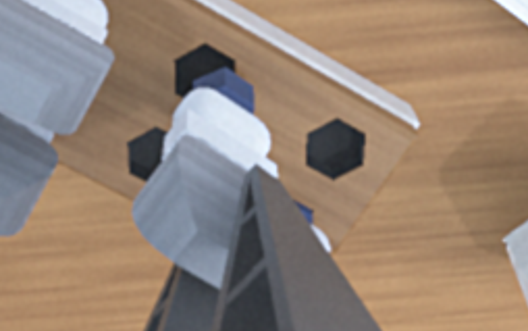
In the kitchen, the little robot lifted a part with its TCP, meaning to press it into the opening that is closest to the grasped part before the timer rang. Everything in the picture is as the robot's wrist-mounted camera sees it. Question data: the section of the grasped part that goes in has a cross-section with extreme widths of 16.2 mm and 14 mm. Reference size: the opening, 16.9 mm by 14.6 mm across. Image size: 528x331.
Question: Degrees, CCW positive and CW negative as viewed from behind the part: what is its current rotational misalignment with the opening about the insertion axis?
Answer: -5°
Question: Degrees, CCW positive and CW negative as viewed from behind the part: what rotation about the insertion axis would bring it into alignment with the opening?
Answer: 5°
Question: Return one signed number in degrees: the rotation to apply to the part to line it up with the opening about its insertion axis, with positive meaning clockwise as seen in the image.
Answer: -5
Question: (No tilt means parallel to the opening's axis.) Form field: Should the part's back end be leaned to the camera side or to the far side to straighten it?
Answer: The back end should be leaned 4° to the camera side.
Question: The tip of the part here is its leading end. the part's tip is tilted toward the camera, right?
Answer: yes
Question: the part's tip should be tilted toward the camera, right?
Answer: no
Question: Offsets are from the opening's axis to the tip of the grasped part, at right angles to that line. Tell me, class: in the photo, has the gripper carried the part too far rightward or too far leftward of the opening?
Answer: It has carried it too far rightward.
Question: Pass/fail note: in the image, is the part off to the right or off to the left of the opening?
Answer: Off to the right
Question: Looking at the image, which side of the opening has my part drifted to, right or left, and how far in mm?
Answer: Right, 4.2 mm
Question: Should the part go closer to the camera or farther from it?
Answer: Closer
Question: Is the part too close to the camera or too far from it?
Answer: Too far
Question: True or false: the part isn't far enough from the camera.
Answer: False
